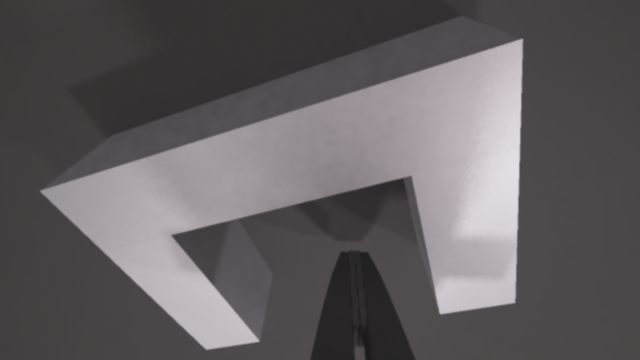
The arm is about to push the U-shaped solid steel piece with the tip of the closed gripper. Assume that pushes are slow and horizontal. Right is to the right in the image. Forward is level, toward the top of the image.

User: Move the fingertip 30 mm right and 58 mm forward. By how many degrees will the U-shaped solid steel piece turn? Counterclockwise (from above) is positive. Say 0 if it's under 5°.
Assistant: 29
